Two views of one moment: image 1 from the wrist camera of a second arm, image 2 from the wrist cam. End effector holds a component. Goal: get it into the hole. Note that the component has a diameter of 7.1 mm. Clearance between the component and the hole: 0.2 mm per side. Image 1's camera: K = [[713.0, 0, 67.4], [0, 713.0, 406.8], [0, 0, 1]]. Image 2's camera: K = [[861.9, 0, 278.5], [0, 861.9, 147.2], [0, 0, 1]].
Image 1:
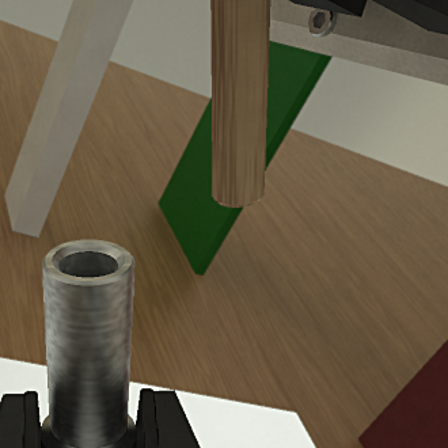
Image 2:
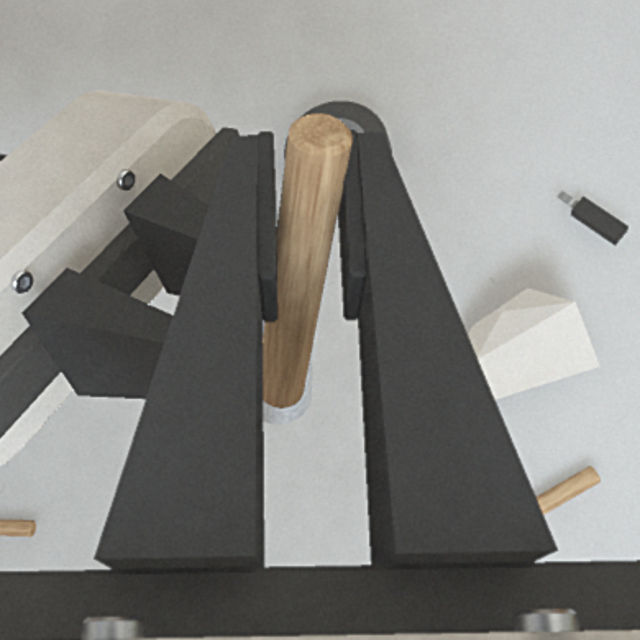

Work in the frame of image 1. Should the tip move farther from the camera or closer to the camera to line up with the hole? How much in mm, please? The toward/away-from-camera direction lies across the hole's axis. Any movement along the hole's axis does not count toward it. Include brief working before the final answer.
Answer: Image 1: tip at (238, 199), hole at (88, 259)
Image 2: tip at (280, 389), hole at (272, 249)
Let g be the gap along the axis, d the offset away from image 1's camera, and s the offset to the right in image 1
s ≈ 19.3 mm
In image 1 it looks 8.2 mm out along the axis: 0.88 g + 0.47 d - 0.06 s = 8.2
In image 2 it looks -21.2 mm out along the axis: 0.61 g - 0.55 d - 0.57 s = -21.2
Solving: g = 0.5 mm, d = 19.1 mm
Answer: Closer, 19.1 mm
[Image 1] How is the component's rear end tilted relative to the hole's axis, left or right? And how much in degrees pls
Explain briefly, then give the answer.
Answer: Tip at (238, 199)
20 mm back along its center line: (239, 46)
If it were straight, that would be at (259, 46)
The difference has a component of 19.1 px left
At about 8.12 px/mm, that's 19.1 / 8.12 = 2.4 mm
Its rear end leans asin(2.4 / 20) = 7° that way, so its tip points right
Answer: Left, 7 degrees
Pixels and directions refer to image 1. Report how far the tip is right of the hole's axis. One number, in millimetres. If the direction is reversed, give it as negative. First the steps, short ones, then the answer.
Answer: Tip at (238, 199), hole at (88, 259)
Gap along the axis ≈ 0.5 mm
Pushed straight in, it lands at (237, 203)
Its miss has a component of 144.2 px right
Scale that way ≈ 7.47 px/mm
Offset = 144.2 / 7.47 = 19.3 mm
Answer: 19.3
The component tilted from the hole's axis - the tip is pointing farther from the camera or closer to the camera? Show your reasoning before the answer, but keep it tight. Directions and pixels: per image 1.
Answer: Tip at (238, 199)
20 mm back along its center line: (239, 46)
If it were straight, that would be at (259, 46)
The difference has a component of 1.5 px farther from the camera
At about 2.03 px/mm, that's 1.5 / 2.03 = 0.7 mm
Its rear end leans asin(0.7 / 20) = 2° that way, so its tip points closer to the camera
Answer: Closer
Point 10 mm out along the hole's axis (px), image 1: (88, 182)
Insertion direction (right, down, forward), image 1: [0.02, 0.77, 0.64]
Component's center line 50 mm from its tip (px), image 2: (318, 147)
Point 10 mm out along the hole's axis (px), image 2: (270, 212)
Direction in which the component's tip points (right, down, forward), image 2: [-0.09, 0.74, 0.67]
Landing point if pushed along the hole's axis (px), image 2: (280, 391)
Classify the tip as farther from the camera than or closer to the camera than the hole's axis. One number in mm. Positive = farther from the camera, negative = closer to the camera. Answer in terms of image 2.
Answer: -27.1
